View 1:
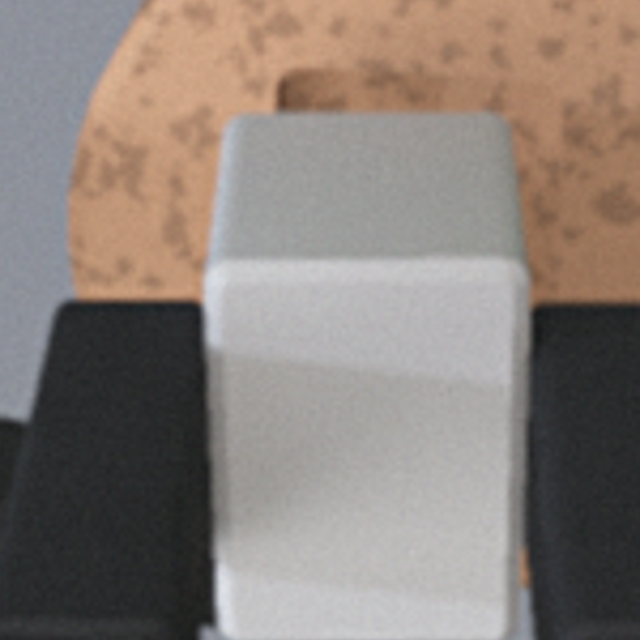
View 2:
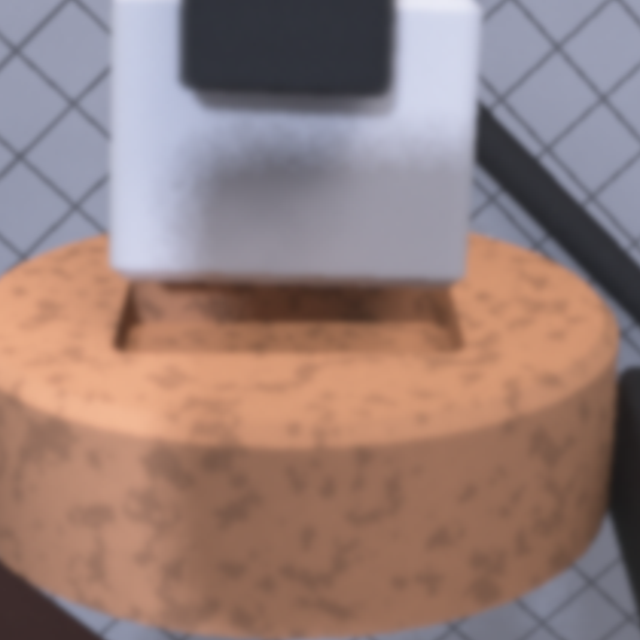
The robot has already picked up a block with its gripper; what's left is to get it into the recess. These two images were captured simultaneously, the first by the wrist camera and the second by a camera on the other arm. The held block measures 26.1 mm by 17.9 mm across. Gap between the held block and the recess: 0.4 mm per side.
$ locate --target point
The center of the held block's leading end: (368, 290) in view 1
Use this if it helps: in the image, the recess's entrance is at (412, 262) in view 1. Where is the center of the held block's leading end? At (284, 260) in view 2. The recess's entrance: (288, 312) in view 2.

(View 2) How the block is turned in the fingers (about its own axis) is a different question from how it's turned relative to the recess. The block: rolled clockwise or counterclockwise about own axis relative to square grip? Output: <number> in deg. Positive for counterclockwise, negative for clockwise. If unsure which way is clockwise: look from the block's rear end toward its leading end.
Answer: 0

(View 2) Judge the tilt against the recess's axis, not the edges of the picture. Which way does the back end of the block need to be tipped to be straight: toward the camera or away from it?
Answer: The back end needs to be tipped toward the camera.

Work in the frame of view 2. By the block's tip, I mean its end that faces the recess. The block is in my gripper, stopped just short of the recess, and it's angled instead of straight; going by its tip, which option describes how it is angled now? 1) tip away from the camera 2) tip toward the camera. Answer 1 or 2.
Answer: 2

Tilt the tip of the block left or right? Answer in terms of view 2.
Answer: Right

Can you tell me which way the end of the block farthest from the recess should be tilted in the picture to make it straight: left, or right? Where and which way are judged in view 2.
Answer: Left

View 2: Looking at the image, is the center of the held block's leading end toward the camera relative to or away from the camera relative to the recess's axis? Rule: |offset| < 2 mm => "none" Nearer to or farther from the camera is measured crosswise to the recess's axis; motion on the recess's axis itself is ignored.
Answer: toward

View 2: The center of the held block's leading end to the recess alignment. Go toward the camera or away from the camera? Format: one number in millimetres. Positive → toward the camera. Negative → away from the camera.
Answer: -2.4
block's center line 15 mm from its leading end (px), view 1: (368, 413)
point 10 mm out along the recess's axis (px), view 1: (399, 332)
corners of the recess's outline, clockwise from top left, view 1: (275, 65), (565, 82), (540, 447), (271, 427)
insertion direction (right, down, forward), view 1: [0.11, -0.45, 0.89]
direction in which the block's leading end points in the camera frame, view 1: [0.02, -0.48, 0.87]
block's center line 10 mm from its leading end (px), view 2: (289, 131)
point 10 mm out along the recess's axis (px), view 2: (288, 191)
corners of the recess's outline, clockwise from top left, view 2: (130, 275), (446, 275), (468, 354), (108, 354)
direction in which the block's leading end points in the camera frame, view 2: [-0.04, 0.97, 0.25]
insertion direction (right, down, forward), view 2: [0.00, 0.94, 0.34]
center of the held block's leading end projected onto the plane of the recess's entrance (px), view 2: (284, 322)
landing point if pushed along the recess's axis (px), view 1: (376, 256)

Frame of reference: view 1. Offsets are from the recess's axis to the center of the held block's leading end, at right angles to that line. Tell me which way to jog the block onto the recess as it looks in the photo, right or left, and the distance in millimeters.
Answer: Right, 2.4 millimeters

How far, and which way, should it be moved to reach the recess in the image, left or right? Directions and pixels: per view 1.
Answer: 2.4 mm right
